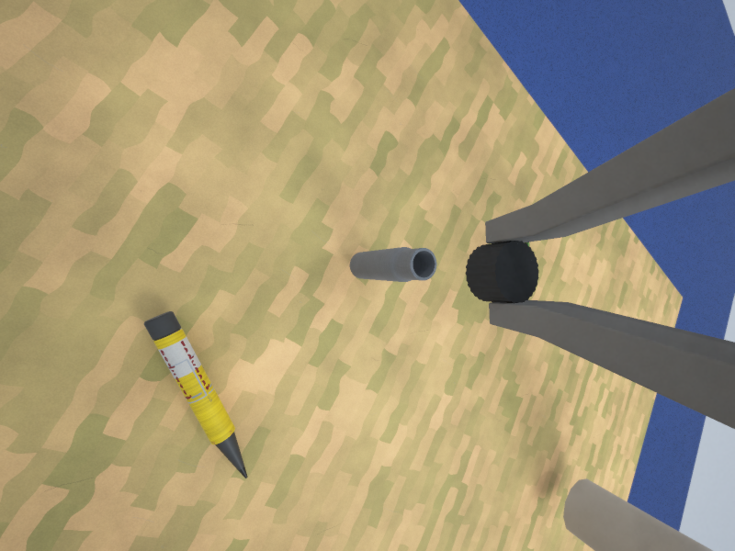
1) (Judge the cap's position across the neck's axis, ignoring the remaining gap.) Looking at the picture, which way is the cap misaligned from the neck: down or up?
Down
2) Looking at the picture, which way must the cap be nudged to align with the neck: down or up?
Up
